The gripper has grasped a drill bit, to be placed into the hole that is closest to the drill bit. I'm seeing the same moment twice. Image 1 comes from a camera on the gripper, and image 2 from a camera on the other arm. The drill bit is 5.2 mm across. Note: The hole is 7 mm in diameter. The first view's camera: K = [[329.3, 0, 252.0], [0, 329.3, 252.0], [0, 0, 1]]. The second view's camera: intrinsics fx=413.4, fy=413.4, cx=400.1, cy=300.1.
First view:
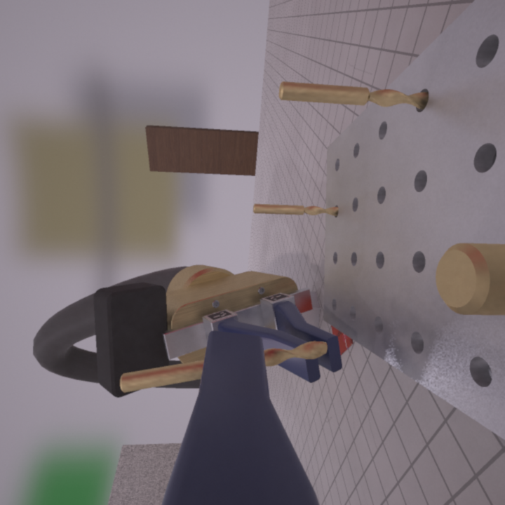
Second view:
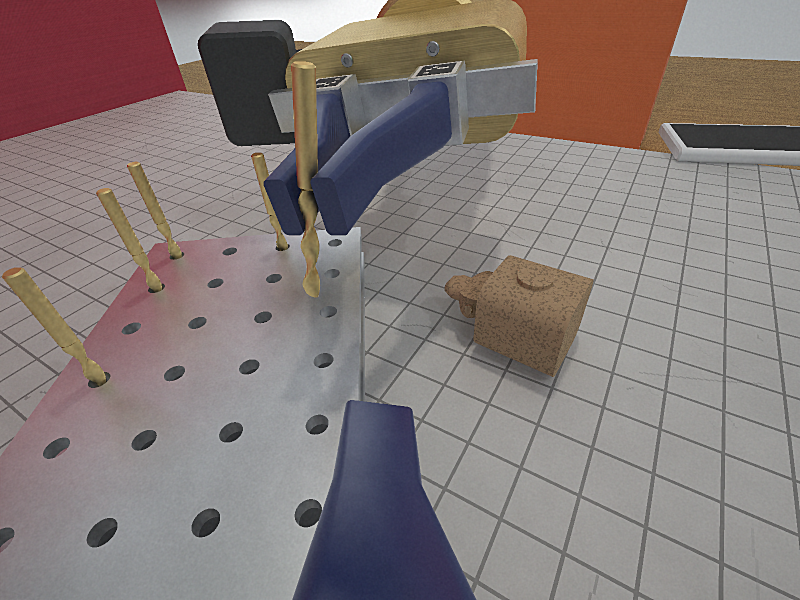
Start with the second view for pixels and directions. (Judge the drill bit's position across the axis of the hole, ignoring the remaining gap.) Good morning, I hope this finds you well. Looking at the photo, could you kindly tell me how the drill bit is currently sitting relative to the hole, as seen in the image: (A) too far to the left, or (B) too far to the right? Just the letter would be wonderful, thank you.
B

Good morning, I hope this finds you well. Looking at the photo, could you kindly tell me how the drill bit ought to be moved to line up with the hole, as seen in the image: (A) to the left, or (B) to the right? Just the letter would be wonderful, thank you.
A

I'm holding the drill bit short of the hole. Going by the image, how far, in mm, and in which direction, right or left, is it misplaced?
1.5 mm, right

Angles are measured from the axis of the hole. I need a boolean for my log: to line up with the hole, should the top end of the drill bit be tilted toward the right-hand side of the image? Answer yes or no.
no

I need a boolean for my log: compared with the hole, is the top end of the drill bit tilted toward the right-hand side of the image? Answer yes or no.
yes
